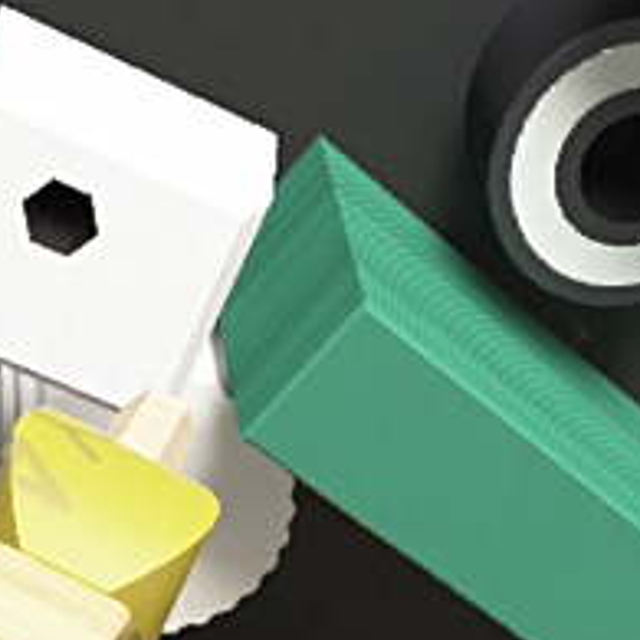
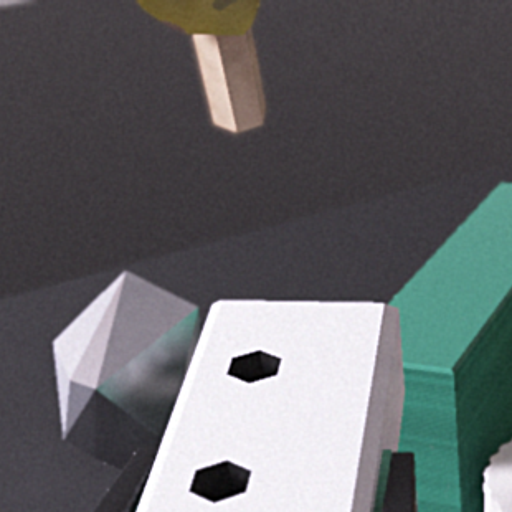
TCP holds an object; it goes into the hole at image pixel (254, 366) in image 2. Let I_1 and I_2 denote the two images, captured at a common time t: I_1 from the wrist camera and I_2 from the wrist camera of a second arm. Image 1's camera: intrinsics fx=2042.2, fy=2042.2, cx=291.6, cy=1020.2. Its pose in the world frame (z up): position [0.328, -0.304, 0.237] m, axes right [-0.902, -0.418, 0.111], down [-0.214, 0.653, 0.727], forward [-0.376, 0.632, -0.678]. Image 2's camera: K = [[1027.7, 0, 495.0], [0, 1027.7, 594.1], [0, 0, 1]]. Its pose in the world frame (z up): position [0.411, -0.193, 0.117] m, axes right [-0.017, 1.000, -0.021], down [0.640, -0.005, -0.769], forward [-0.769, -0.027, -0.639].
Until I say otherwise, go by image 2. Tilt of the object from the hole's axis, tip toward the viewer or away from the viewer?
away
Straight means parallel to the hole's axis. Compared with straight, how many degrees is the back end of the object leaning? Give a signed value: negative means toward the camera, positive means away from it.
-11°
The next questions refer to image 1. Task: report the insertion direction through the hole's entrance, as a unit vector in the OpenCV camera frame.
[0.02, -0.71, 0.70]
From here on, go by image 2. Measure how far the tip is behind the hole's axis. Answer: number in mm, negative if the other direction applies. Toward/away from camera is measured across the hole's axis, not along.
11
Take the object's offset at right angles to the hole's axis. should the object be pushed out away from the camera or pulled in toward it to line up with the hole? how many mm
pulled in toward the camera, 11 mm
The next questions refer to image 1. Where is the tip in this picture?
(159, 421)
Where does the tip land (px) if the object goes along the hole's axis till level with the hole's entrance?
(179, 278)
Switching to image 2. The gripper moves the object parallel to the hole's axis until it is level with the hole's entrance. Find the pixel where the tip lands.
(274, 314)
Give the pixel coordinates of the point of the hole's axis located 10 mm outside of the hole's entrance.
(240, 296)
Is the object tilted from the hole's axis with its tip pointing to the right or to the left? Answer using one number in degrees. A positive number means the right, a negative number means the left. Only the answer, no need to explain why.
2
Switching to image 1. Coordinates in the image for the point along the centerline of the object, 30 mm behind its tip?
(53, 599)
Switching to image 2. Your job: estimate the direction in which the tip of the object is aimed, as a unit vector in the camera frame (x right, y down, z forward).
[-0.02, 0.52, 0.86]
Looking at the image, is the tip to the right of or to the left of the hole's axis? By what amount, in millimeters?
right, 4 mm
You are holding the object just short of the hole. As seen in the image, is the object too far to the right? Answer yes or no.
Yes
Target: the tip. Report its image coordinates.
(240, 116)
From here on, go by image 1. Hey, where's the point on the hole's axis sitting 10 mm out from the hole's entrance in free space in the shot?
(48, 268)
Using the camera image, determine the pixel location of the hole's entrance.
(60, 218)
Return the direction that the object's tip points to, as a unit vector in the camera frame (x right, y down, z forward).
[0.21, -0.64, 0.74]
